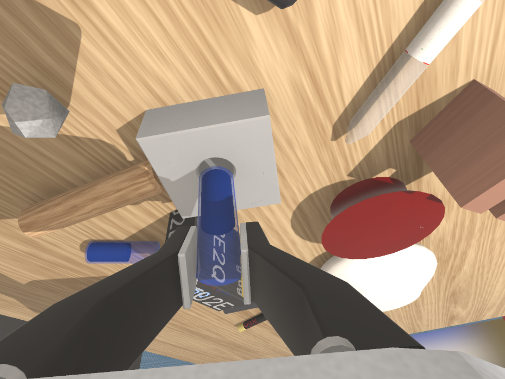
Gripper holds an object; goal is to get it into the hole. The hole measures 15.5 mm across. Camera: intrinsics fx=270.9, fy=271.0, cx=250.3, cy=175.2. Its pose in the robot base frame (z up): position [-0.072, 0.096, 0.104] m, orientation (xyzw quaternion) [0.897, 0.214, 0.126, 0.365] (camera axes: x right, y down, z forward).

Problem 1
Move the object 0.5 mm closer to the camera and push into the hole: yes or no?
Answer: No. Swing the object's back end 2.6 degrees left and 2.7 degrees farther from the camera, pivoting on its tip. Then make that move, and guide it straight in.
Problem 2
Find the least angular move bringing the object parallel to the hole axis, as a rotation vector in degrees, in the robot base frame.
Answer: [3, -1, 0]
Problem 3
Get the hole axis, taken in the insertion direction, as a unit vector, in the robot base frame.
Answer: [0.00, 0.00, -1.00]
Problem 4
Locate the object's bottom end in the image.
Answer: [216, 177]
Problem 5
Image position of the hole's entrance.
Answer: [216, 172]
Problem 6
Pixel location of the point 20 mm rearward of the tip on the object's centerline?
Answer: [217, 214]
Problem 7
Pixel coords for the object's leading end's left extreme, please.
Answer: [200, 177]
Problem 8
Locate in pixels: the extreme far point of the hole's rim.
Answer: [215, 184]
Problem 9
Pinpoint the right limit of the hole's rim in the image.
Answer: [234, 172]
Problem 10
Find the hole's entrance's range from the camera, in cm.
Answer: 11.7 cm
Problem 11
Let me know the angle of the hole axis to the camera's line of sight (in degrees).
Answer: 44.5
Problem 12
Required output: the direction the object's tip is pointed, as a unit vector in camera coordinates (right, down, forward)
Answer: [-0.12, -0.68, 0.73]
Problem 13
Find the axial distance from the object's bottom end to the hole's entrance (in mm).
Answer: 2.7
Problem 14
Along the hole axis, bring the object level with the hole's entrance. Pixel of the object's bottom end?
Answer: [216, 173]
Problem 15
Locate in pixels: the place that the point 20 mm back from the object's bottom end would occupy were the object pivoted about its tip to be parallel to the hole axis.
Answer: [215, 216]
